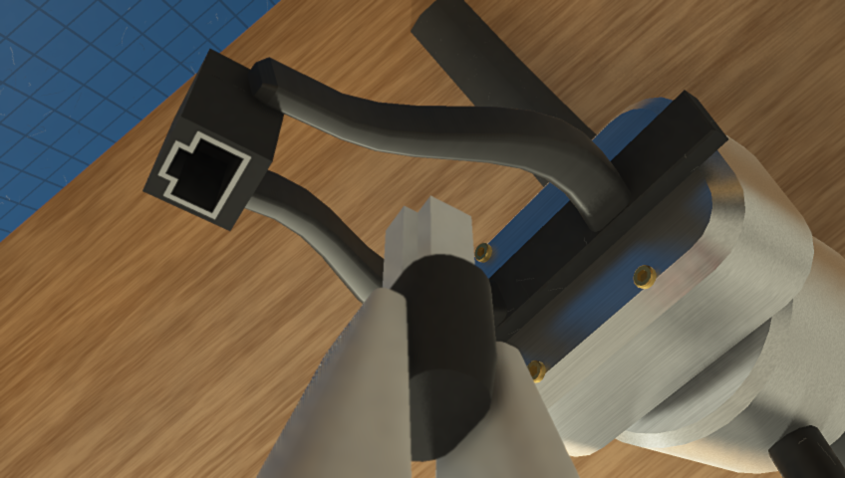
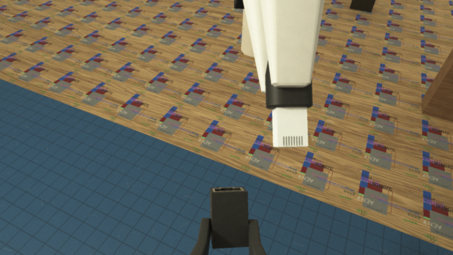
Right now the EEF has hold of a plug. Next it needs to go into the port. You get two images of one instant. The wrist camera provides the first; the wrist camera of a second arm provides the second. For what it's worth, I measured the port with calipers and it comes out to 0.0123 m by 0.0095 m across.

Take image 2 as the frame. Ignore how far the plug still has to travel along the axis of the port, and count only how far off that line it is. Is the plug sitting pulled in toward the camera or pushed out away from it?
Pulled in toward the camera, 23 mm.
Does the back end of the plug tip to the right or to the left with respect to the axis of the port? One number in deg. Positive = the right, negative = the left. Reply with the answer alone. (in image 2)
0
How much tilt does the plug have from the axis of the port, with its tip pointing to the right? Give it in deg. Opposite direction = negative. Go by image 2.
0
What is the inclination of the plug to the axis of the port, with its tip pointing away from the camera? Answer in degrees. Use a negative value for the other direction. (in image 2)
0
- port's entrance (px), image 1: (206, 176)
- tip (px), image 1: (428, 234)
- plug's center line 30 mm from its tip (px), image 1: (430, 391)
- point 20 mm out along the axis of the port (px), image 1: (180, 253)
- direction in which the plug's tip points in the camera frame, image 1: [0.00, -0.60, 0.80]
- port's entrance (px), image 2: (227, 189)
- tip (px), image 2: (290, 146)
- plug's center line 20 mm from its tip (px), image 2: (288, 94)
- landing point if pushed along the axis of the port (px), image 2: (291, 199)
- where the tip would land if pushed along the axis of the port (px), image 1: (428, 158)
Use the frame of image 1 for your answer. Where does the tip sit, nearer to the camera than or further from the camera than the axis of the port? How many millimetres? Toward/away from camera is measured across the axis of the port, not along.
nearer, 11 mm
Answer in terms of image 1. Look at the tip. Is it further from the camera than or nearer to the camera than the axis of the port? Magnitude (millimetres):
nearer, 11 mm
